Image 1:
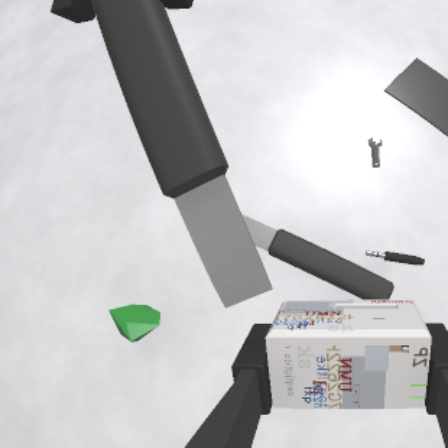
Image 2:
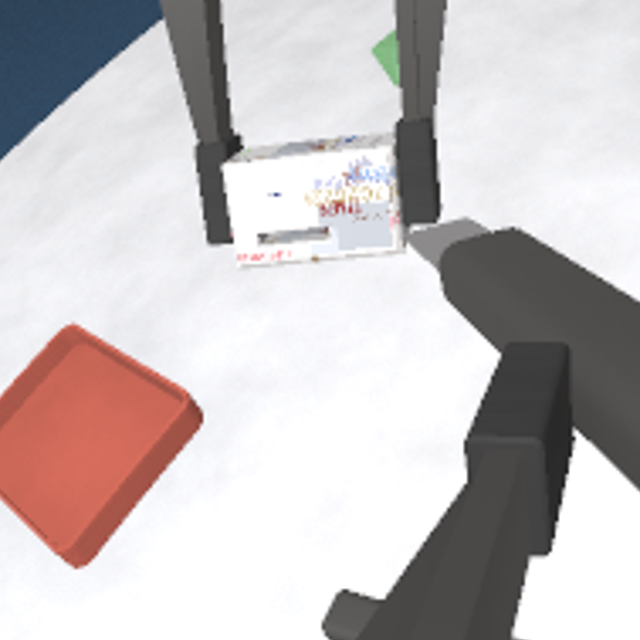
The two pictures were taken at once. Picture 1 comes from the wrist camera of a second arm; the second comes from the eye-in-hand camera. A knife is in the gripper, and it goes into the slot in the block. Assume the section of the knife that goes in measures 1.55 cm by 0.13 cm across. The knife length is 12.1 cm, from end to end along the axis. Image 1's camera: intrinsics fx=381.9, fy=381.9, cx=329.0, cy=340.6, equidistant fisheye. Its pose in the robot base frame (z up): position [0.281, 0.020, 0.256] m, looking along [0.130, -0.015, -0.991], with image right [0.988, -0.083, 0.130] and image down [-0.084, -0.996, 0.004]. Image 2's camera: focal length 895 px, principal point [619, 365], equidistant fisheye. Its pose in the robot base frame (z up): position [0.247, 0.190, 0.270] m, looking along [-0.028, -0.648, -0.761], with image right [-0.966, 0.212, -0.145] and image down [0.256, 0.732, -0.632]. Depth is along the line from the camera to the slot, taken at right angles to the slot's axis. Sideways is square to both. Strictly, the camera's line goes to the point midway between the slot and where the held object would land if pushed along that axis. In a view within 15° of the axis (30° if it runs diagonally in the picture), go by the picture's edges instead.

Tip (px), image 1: [248, 298]
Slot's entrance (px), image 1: [366, 305]
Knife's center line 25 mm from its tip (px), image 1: [212, 218]
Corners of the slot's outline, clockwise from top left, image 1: [335, 304], [395, 304], [397, 307], [335, 307]
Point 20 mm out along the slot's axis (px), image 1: [366, 235]
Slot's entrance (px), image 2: [293, 237]
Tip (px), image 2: [435, 226]
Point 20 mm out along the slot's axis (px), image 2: [274, 264]
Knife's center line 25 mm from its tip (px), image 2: [469, 253]
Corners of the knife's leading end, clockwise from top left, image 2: [402, 233], [466, 217], [466, 220], [403, 236]
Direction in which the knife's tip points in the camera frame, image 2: [-0.45, -0.35, 0.82]
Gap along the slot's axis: 2.6 mm
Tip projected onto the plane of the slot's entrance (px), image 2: [435, 223]
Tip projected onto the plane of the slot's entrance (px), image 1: [249, 307]
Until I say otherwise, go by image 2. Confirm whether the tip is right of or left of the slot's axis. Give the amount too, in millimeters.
Right, 28.2 mm
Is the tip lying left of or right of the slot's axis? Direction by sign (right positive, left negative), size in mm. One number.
28.2
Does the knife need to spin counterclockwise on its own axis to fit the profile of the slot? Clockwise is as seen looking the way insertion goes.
No
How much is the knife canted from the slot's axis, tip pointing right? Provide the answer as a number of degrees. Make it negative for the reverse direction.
-16
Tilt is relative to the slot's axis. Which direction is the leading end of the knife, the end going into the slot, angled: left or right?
left
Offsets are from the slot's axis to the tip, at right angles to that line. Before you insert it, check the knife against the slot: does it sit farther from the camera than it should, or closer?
Closer
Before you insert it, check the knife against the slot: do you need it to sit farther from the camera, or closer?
Farther
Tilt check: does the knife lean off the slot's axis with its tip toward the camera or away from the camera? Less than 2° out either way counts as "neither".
Away
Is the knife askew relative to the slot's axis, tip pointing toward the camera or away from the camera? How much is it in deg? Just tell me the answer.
Away, 11°
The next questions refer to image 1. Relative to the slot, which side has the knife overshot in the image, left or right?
Left
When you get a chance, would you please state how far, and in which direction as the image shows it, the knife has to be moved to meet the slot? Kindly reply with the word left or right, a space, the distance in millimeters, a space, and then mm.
right 33.1 mm
